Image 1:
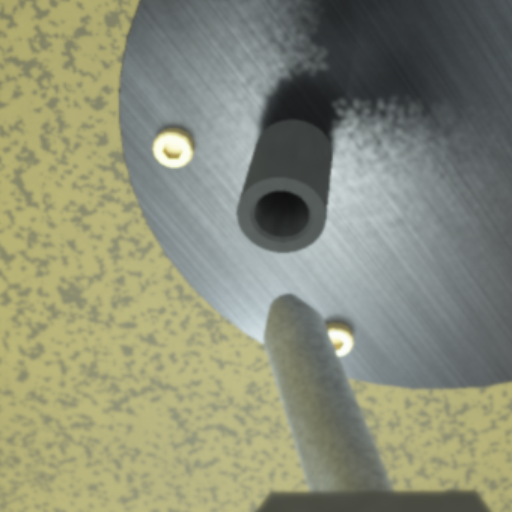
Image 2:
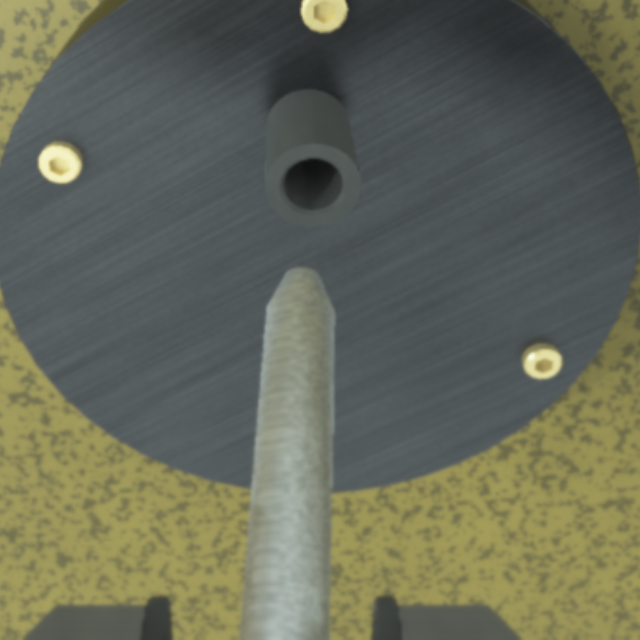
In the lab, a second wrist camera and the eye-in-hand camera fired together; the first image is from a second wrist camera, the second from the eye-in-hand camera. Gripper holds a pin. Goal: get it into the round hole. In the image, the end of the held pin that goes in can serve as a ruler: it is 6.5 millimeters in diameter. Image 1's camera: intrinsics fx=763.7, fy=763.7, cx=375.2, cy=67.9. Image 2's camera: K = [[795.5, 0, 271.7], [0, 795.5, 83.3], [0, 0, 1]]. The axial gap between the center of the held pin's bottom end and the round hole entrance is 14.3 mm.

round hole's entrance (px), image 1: (281, 216)
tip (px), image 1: (284, 306)
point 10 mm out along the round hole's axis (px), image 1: (271, 267)
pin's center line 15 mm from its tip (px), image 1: (326, 421)
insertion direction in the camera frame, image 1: [0.00, -0.39, 0.92]
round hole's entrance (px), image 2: (313, 186)
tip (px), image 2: (302, 276)
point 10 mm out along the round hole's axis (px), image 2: (317, 236)
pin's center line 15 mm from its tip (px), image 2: (294, 428)
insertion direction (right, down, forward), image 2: [0.00, -0.39, 0.92]
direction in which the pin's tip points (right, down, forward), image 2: [0.07, -0.69, 0.72]
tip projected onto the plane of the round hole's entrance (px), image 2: (297, 200)
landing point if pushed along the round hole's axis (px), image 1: (297, 227)

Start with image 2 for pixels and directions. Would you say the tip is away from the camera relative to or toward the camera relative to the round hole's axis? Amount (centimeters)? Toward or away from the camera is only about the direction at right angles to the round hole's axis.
0.2 cm away

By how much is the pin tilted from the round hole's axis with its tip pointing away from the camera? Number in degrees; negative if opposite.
-20.0

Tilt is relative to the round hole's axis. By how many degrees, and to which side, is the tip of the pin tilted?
5.6° to the right

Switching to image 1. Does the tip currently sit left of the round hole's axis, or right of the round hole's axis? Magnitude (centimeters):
0.2 cm right

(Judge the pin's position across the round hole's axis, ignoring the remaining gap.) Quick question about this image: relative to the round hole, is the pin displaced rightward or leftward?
It's displaced rightward.
